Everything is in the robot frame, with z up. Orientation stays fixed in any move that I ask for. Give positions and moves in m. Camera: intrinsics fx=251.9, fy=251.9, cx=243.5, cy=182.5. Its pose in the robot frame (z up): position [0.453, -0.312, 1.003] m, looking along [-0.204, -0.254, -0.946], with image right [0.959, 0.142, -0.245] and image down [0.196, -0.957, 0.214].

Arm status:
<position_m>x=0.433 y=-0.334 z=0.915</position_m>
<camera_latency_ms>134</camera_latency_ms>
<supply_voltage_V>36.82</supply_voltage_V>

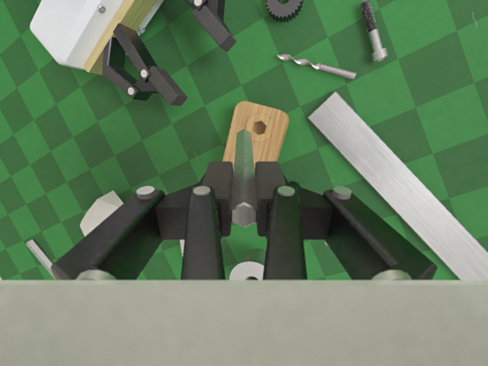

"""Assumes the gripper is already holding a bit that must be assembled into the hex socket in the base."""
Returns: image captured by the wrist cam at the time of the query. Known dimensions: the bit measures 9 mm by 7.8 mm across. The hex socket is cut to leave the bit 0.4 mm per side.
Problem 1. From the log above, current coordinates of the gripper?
x=0.433 y=-0.334 z=0.915

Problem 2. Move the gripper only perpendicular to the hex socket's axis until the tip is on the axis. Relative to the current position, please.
x=0.001 y=0.004 z=0.000
